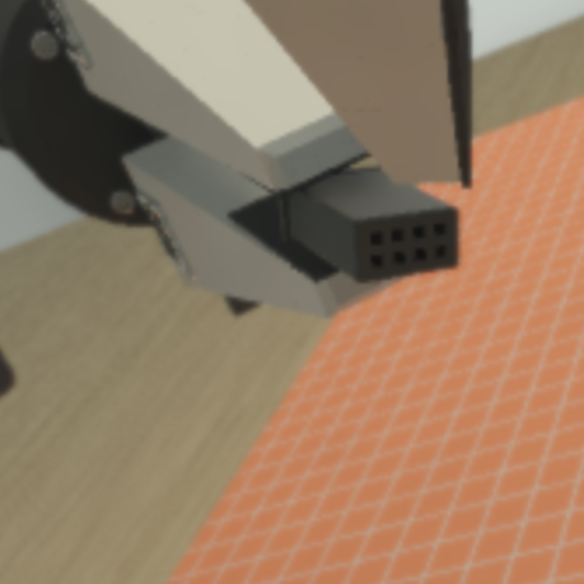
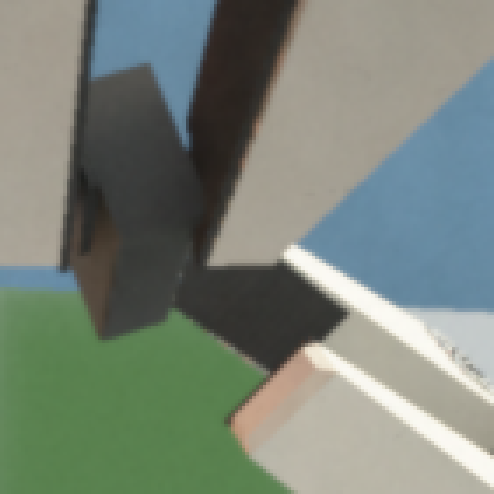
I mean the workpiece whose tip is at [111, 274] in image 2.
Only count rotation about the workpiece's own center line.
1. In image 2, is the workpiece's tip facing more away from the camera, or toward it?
Away
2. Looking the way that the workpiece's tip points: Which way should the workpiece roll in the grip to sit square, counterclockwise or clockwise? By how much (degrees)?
Clockwise, 18.2 deg
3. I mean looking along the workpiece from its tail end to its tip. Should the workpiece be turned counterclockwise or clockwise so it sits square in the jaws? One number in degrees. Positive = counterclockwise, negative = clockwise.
-18.2
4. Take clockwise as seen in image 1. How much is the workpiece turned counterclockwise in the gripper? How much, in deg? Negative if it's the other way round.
-18.2
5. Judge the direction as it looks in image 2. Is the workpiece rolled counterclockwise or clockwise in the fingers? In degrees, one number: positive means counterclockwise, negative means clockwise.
18.2
